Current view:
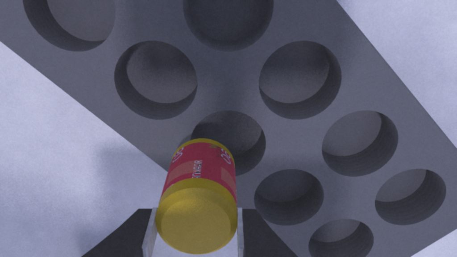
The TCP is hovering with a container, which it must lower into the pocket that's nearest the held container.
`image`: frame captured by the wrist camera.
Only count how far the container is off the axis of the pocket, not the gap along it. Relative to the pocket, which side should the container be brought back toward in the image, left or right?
Right
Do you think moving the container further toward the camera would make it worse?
No
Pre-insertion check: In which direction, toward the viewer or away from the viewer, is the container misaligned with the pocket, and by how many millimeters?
Away from the viewer, 3.1 mm
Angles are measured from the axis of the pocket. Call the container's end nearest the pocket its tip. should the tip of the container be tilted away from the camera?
no
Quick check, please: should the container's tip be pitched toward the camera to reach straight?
Yes
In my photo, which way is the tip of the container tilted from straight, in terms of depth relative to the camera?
Away from the camera
